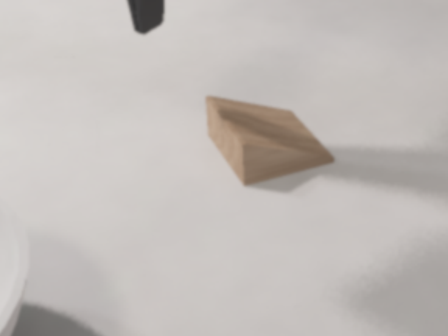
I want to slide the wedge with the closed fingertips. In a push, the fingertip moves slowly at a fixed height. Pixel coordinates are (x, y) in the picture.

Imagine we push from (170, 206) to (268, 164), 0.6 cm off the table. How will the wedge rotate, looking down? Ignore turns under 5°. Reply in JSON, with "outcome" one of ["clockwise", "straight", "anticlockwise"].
{"outcome": "anticlockwise"}
